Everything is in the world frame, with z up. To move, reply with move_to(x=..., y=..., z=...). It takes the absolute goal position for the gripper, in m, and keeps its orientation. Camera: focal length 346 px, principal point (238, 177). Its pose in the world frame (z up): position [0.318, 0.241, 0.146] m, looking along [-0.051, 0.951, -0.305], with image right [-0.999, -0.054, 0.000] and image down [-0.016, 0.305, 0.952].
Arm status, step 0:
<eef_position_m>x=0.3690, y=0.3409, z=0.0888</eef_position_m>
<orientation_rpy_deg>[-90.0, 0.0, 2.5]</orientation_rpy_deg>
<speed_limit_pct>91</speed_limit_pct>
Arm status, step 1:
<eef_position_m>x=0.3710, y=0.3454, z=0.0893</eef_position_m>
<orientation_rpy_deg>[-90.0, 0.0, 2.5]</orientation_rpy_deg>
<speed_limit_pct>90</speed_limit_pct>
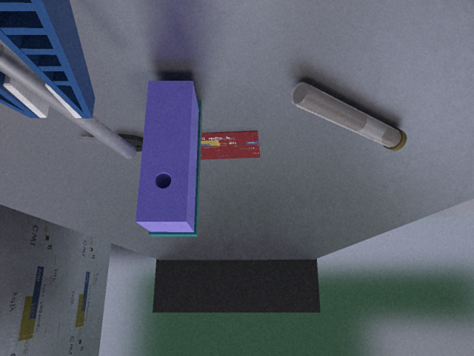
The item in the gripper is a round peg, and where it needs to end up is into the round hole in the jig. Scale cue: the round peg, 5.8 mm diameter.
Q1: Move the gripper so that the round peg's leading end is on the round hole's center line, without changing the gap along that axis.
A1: move_to(x=0.3598, y=0.3449, z=0.0964)
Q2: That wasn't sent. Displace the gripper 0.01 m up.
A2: move_to(x=0.3710, y=0.3454, z=0.0993)
